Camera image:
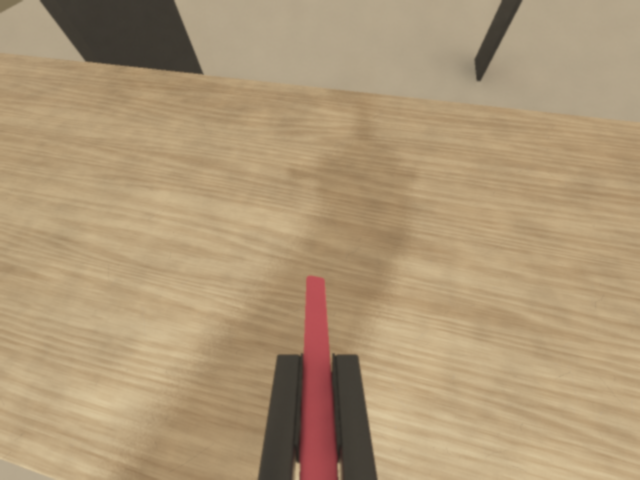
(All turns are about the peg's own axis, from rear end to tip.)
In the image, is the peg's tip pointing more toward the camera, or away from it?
Away

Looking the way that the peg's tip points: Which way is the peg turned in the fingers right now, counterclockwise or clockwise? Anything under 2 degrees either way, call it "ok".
Clockwise

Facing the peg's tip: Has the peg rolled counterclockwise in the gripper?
Yes
